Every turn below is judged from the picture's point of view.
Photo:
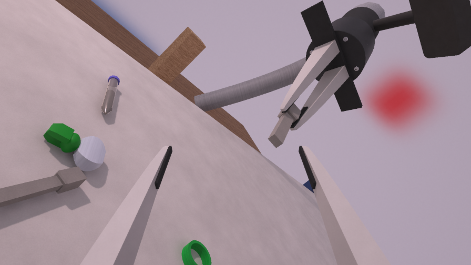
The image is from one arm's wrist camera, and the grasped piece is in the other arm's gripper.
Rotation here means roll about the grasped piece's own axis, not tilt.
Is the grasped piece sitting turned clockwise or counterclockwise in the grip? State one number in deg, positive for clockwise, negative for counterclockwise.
-17.4

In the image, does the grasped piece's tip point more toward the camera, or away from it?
Toward

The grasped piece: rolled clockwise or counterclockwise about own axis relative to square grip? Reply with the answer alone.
Counterclockwise
